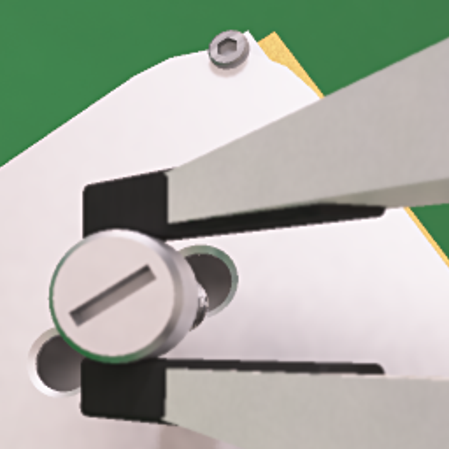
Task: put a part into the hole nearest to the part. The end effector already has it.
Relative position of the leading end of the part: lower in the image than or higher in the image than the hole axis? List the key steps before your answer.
Leading end at [177, 304], hole at [196, 282]
Gap along the axis ≈ 12.6 mm
Pushed straight in, it lands at [203, 325]
Its miss has a component of 44.1 px toward the bottom of the picture
Scale that way ≈ 6.88 px/mm
Offset = 44.1 / 6.88 = 6.4 mm
So: Lower
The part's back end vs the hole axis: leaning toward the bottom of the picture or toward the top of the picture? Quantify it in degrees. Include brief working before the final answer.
Leading end at [177, 304]
20 mm back along its center line: [133, 298]
If it were straight, that would be at [130, 266]
The difference has a component of 31.6 px toward the bottom of the picture
At about 8.04 px/mm, that's 31.6 / 8.04 = 3.9 mm
Its back end leans asin(3.9 / 20) = 11° that way, so its leading end points toward the top of the picture
So: 11° down
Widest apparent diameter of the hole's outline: 67 px
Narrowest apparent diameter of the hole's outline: 60 px
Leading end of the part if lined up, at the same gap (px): [171, 259]
